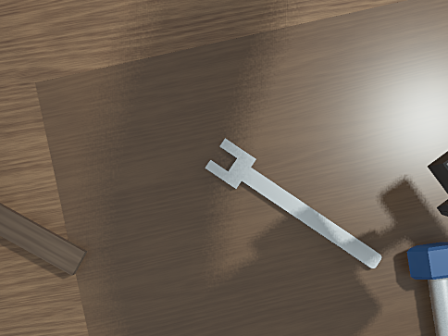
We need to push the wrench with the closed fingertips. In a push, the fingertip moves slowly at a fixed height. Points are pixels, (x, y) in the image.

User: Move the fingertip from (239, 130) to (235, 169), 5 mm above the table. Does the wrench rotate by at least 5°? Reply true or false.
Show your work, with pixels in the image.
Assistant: In the image, it goes mostly down.
The center of mass is at (288, 202).
The push's line passes left of the center of mass.
Pushing down, left of the center of mass, turns it counterclockwise.
Answer: true
